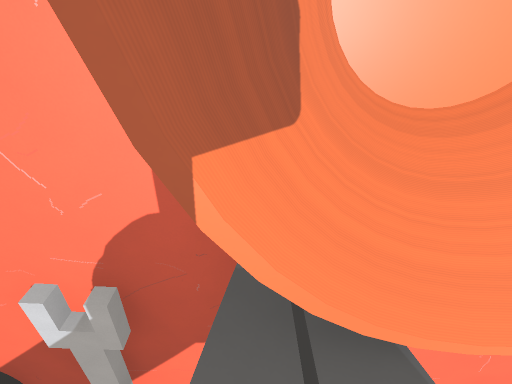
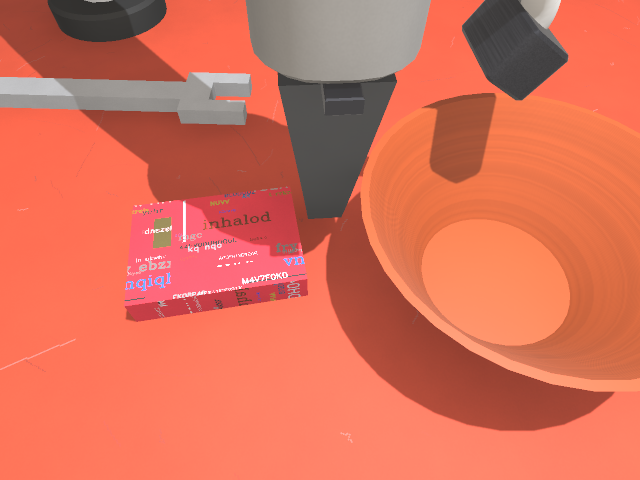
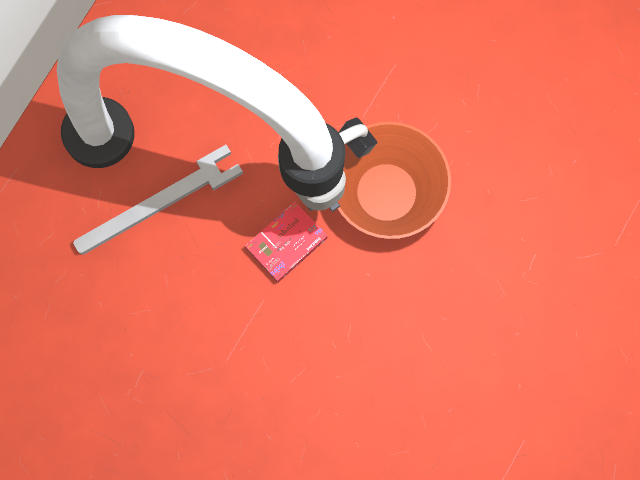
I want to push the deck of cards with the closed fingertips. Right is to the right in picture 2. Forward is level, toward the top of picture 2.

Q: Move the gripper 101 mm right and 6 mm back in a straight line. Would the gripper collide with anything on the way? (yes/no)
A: yes
